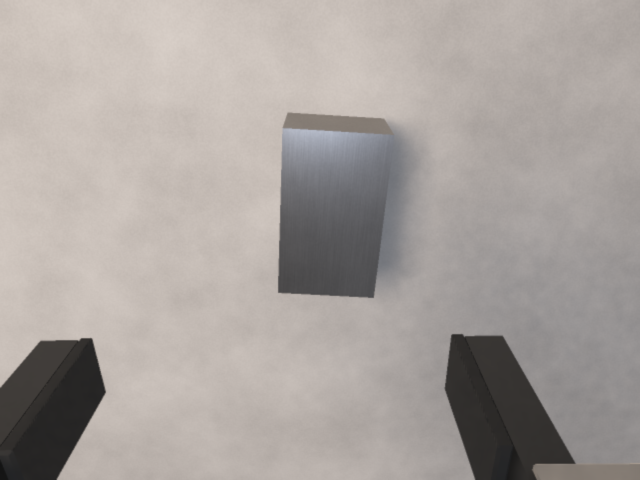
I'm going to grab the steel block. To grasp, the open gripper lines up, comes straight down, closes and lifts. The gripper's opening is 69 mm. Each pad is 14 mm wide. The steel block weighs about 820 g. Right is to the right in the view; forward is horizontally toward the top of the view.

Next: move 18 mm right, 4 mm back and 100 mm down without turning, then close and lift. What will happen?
The fingers miss it, and close on air.

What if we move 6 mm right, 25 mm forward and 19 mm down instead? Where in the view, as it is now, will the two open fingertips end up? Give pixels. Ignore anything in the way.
(143, 212) and (467, 208)

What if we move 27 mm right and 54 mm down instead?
(263, 247) and (493, 244)

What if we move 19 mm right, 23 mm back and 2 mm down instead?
(207, 443) and (517, 440)

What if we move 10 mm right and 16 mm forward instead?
(139, 297) and (511, 293)

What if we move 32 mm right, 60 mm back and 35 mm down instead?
(282, 443) and (500, 441)

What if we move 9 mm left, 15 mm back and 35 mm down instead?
(131, 324) and (379, 321)
